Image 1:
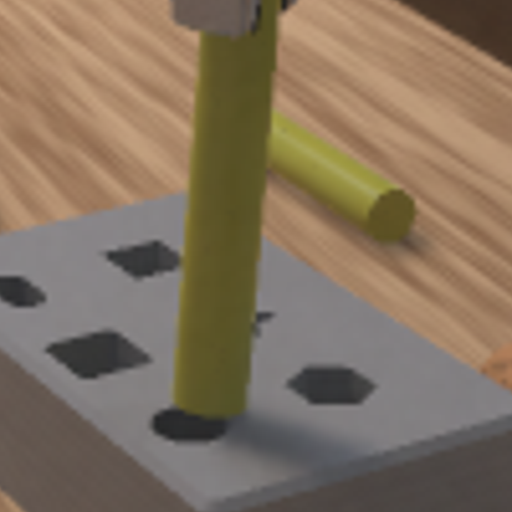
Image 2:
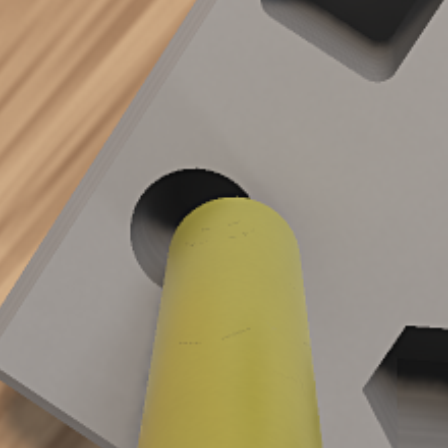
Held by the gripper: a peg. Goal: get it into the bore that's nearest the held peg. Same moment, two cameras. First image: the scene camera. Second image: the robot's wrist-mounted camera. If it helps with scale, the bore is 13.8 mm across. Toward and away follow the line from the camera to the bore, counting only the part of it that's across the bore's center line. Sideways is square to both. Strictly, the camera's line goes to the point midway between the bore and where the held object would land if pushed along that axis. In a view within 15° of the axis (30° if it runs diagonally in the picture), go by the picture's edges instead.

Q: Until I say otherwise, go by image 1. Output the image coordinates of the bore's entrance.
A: (189, 424)
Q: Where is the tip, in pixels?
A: (209, 401)
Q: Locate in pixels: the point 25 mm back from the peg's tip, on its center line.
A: (220, 267)
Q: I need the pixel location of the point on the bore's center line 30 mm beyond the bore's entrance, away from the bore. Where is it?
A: (189, 267)
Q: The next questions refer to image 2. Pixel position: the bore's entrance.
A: (195, 233)
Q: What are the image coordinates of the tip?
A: (234, 261)
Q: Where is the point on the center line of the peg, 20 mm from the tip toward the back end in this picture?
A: (232, 332)
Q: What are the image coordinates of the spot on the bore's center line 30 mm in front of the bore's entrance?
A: (150, 326)
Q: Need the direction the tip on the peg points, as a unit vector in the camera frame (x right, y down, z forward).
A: [0.01, -0.13, 0.99]
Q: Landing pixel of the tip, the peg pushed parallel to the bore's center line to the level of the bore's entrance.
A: (237, 253)
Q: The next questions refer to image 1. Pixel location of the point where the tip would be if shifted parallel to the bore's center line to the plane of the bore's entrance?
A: (209, 416)
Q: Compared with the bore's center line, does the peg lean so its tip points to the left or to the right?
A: left
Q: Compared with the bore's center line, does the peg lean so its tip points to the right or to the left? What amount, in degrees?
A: 4° left
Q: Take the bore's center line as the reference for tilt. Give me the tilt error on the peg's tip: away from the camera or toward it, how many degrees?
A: Toward the camera, 4°
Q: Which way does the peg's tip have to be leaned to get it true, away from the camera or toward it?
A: Away
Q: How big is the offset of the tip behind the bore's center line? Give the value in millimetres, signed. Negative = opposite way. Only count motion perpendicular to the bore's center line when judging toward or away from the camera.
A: 3.1
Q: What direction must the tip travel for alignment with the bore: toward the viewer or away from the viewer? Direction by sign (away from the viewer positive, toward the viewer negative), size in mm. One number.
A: -3.1
